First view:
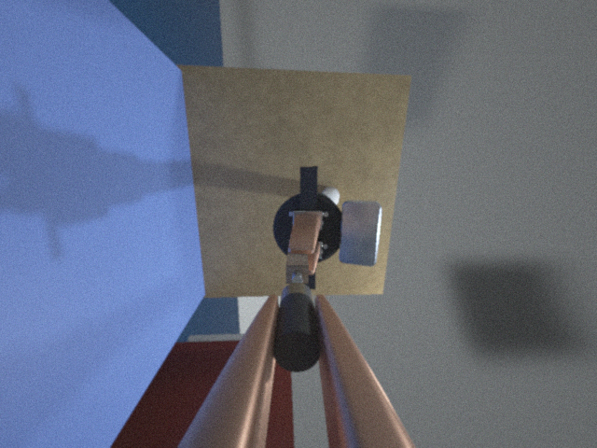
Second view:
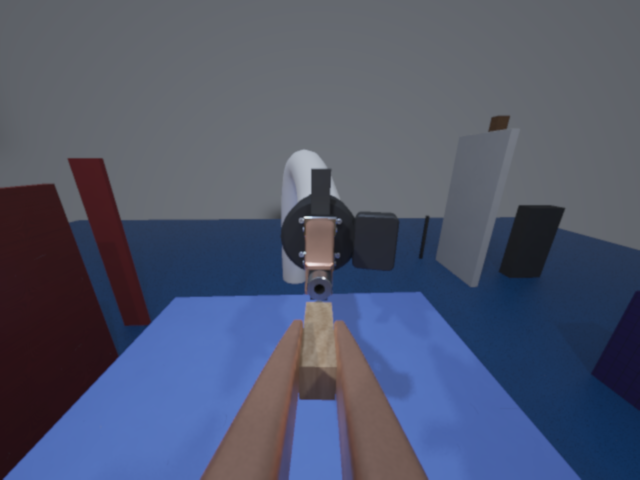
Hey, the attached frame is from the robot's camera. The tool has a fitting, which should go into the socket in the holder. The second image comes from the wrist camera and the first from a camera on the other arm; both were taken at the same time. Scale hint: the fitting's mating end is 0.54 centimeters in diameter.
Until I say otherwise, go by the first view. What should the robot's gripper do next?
It's lined up and straight, so guide it straight in.
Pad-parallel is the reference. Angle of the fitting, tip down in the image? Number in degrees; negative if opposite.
0
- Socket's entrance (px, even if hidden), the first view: (296, 297)
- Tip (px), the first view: (297, 280)
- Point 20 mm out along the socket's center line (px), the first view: (296, 277)
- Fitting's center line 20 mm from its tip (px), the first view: (297, 265)
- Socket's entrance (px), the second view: (319, 289)
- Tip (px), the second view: (318, 305)
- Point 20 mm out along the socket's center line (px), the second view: (319, 310)
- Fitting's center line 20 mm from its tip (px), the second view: (318, 332)
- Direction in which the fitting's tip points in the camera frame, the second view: [0.01, -0.27, 0.96]
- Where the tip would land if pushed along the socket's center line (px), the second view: (319, 288)
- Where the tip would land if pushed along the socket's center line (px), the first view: (297, 297)
